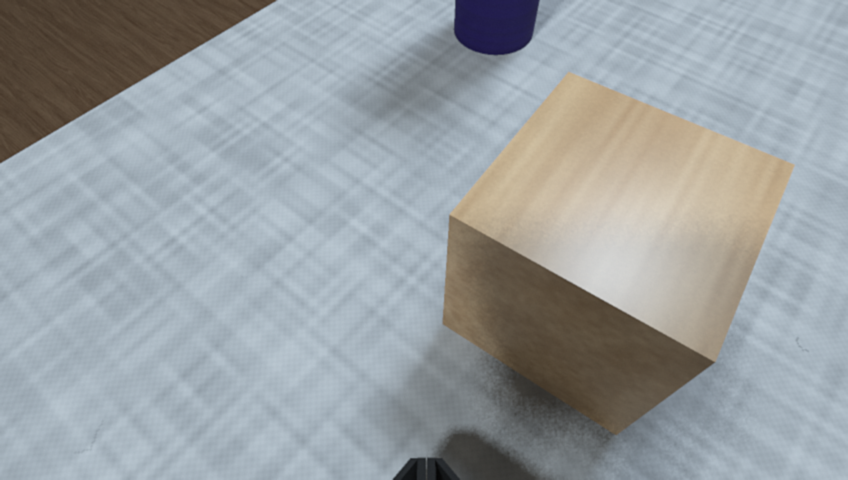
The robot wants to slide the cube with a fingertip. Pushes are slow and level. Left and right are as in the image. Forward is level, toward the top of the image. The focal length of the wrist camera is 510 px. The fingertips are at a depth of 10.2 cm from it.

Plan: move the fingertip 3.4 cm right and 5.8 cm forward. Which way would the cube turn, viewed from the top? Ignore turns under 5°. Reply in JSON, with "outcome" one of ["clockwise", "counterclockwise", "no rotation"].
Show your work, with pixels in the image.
The push goes from [426, 477] to [555, 236].
In the image, it goes mostly up.
The center of mass is at [592, 256].
The push's line passes left of the center of mass.
Pushing up, left of the center of mass, turns it clockwise.
Answer: {"outcome": "clockwise"}
